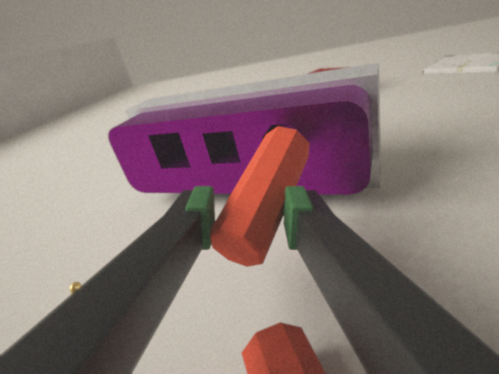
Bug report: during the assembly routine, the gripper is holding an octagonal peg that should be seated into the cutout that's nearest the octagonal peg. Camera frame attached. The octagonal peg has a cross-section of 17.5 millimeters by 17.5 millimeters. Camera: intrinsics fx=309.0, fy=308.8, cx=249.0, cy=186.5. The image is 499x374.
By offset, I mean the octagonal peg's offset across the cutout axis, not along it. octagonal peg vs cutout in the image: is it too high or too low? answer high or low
high

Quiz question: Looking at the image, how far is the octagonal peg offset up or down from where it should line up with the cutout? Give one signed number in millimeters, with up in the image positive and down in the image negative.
+5.4 mm

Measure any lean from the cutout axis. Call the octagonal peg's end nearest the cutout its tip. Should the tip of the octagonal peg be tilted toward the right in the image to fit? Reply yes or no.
no

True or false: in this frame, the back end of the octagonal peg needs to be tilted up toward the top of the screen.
True

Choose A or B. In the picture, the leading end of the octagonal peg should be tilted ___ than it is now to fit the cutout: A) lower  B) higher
A

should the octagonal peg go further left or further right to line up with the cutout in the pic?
further left

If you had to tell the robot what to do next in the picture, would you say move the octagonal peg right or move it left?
I'd say move it left.
